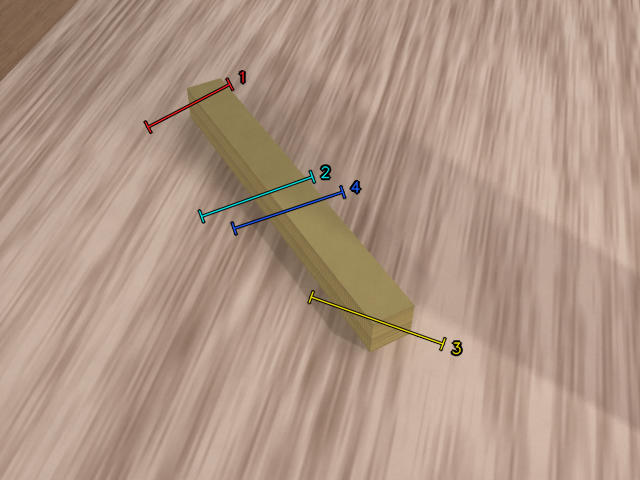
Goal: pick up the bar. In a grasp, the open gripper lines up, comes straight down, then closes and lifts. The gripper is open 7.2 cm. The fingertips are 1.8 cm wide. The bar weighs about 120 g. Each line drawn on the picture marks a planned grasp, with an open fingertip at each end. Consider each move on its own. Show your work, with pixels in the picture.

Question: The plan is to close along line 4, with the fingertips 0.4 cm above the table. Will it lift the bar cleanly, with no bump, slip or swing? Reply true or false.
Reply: Open fingertips: [234, 228] and [342, 192]
Way in: clear.
The fingers overlap it by 1.9 cm from their tips.
Width at the pads: 2.4 cm
Once gripped, the pads press on it head-on.
Weight: about 120 g
Center of mass: [284, 195], 0.5 cm horizontally from the middle of where it's gripped
The pads can hold that.
Answer: true

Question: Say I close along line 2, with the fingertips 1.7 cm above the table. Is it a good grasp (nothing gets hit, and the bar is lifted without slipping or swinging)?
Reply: Open fingertips: [201, 216] and [312, 176]
Way in: clear.
The fingers overlap it by 0.6 cm from their tips.
Width at the pads: 2.4 cm
Once gripped, the pads press on it head-on.
Weight: about 120 g
Center of mass: [284, 195], 0.3 cm horizontally from the middle of where it's gripped
The pads can hold that.
Answer: Yes
